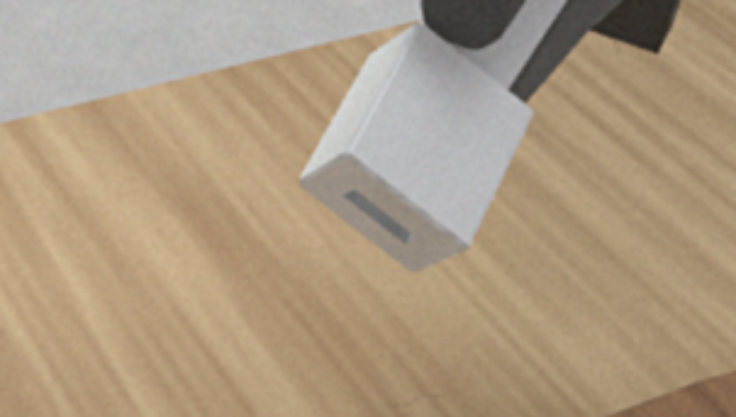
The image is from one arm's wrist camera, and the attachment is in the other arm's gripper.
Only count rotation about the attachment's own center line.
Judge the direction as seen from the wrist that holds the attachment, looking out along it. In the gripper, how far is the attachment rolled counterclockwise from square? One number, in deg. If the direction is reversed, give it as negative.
31
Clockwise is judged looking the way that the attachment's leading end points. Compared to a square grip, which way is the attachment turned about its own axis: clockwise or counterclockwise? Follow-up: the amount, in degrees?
counterclockwise, 31 deg
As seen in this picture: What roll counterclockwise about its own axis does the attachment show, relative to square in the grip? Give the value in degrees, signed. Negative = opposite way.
-31
